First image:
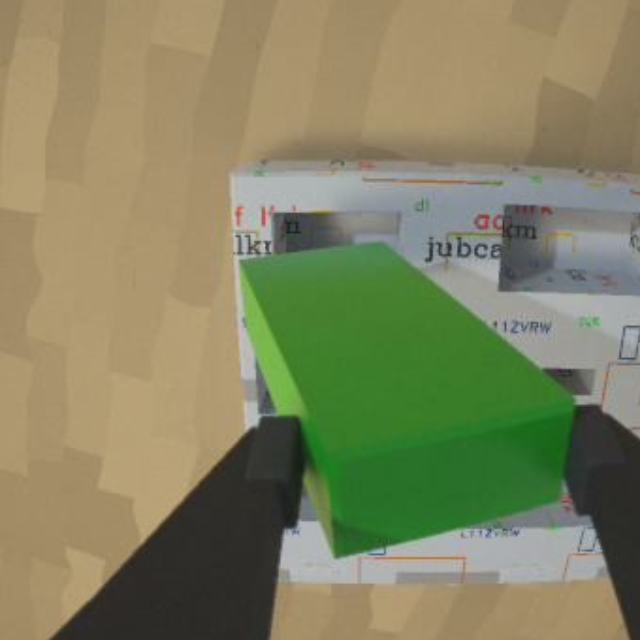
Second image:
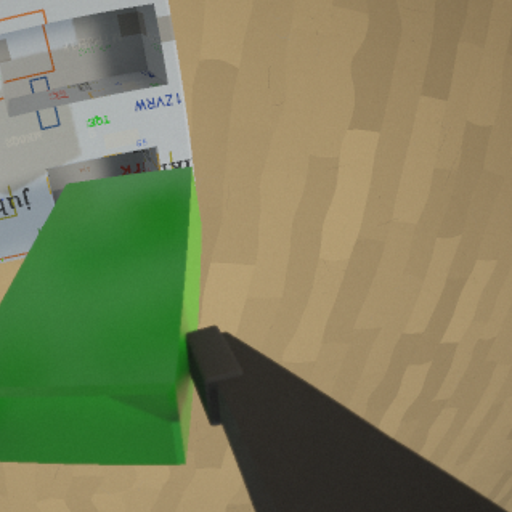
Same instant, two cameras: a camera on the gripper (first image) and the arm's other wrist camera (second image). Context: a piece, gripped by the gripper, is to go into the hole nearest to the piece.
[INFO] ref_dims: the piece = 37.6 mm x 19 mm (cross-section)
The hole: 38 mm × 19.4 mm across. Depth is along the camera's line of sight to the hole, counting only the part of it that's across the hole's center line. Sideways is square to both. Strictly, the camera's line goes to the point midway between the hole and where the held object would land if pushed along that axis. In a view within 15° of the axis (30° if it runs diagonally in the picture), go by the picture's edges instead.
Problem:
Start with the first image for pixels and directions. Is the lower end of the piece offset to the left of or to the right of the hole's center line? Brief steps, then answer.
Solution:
Tip at [313, 283], hole at [337, 244]
Gap along the axis ≈ 27.2 mm
Pushed straight in, it lands at [320, 256]
Its miss has a component of 16.7 px left
Scale that way ≈ 3.35 px/mm
Offset = 16.7 / 3.35 = 5.0 mm
Answer: left
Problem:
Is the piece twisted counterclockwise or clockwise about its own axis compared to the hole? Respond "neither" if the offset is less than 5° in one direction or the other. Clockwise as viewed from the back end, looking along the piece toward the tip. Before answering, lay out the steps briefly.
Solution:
Across its tip, its midline runs from [246, 293] to [377, 274]
Matched to the hole, that would run from [246, 289] to [377, 278]
So it's rolled about 3° counterclockwise
Answer: neither
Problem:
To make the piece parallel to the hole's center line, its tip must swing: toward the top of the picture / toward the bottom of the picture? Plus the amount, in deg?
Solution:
1° down
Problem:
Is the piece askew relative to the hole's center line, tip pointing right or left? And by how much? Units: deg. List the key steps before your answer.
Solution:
Tip at [313, 283]
50 mm back along its center line: [371, 363]
If it were straight, that would be at [291, 361]
The difference has a component of 80.1 px right
At about 5.23 px/mm, that's 80.1 / 5.23 = 15.3 mm
Its back end leans asin(15.3 / 50) = 18° that way, so its tip points left
Answer: 18° left
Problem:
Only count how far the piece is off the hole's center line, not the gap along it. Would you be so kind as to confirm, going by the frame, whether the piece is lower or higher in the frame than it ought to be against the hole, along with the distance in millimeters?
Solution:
Lower, 3.7 mm
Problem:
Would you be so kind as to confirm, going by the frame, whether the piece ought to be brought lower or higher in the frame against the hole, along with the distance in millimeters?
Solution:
Higher, 3.7 mm
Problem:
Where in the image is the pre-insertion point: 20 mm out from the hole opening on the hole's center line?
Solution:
[333, 262]
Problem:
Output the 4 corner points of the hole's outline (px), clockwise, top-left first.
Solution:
[272, 213], [401, 213], [400, 276], [274, 275]
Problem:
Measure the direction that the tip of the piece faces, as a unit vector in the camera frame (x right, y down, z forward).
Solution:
[-0.27, -0.41, 0.87]
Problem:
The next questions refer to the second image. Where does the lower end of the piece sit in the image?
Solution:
[134, 202]
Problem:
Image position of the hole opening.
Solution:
[106, 184]
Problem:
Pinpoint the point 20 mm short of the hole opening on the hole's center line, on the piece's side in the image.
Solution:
[116, 207]
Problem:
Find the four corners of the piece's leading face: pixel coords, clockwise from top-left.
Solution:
[72, 185], [188, 169], [197, 221], [85, 233]
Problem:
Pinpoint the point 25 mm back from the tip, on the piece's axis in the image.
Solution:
[124, 242]
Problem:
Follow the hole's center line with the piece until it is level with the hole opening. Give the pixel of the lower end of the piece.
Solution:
[118, 171]
